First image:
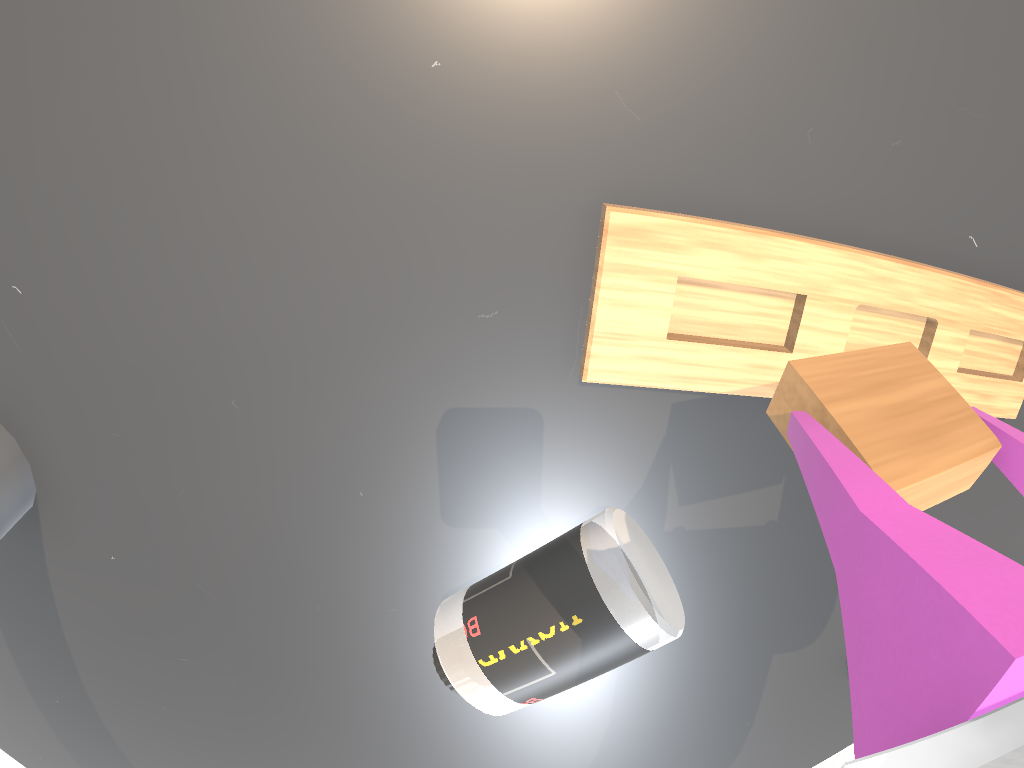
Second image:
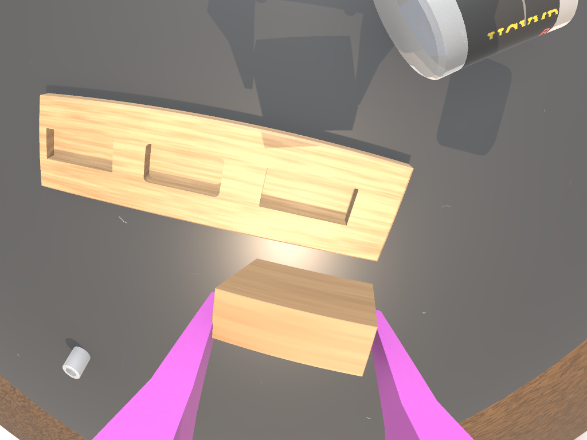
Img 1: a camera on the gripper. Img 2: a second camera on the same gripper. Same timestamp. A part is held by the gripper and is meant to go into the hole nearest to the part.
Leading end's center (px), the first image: (843, 374)
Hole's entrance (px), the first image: (739, 316)
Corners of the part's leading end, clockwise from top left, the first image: (787, 360), (910, 341), (886, 385), (765, 411)
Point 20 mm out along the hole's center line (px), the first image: (763, 338)
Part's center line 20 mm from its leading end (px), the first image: (896, 439)
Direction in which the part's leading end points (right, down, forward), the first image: [-0.24, -0.66, 0.72]
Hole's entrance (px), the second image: (308, 197)
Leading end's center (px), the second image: (309, 291)
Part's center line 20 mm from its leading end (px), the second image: (299, 313)
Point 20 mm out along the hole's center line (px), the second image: (310, 214)
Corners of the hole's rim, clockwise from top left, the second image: (267, 167), (358, 189), (346, 225), (258, 206)
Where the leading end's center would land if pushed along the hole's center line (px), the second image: (305, 211)
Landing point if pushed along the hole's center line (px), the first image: (743, 293)

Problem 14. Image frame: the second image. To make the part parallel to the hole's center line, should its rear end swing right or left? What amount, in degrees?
Right, 9°

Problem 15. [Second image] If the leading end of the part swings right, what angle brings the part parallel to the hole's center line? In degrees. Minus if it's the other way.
-9

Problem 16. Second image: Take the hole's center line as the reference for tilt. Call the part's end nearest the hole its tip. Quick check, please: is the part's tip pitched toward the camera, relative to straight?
No

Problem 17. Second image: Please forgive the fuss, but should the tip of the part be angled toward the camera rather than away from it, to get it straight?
Yes

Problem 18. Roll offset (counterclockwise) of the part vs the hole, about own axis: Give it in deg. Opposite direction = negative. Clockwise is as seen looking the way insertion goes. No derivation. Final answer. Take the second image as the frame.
5

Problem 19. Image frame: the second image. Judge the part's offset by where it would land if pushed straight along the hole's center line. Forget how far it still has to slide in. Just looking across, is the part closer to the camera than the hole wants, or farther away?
farther away

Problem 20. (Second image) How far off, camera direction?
7.7 mm too far from the camera.

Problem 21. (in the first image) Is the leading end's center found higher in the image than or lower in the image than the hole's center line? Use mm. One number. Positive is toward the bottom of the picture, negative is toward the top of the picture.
-7.9

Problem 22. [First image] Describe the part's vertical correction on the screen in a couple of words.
Move it down
